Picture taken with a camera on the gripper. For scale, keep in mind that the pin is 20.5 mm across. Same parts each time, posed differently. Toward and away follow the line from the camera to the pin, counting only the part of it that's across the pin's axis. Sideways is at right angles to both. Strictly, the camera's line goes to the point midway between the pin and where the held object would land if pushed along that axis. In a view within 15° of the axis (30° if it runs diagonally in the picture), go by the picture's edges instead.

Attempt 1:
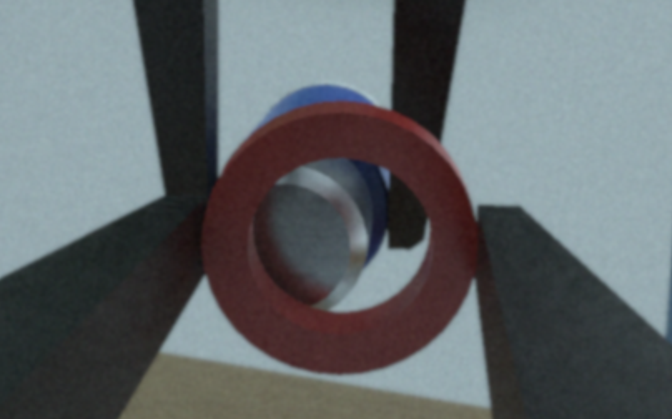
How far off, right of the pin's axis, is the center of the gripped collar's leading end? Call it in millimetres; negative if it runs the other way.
+5.8
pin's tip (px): (284, 248)
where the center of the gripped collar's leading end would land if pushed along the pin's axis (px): (342, 225)

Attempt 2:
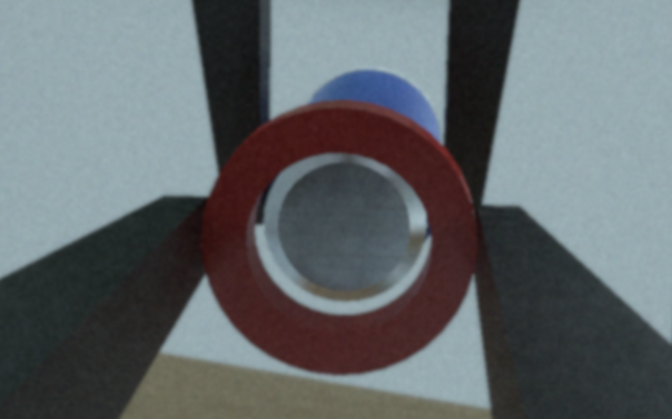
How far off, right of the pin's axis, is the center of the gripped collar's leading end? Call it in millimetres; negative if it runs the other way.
0.0
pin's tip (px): (343, 227)
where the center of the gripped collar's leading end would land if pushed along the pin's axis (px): (343, 227)

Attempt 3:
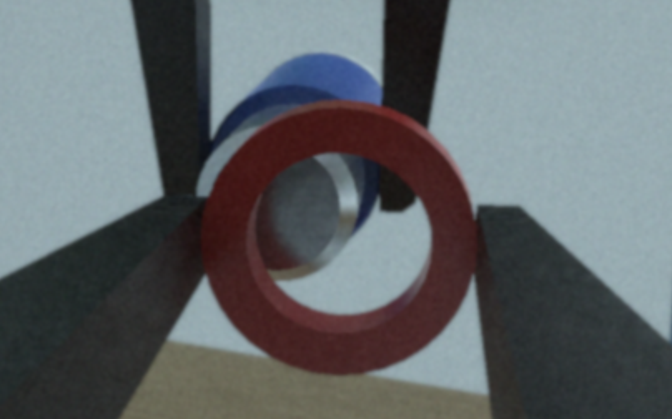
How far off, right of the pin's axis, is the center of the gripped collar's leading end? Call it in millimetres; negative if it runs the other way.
+8.8
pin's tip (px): (274, 207)
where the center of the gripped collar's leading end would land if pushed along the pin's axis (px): (344, 224)
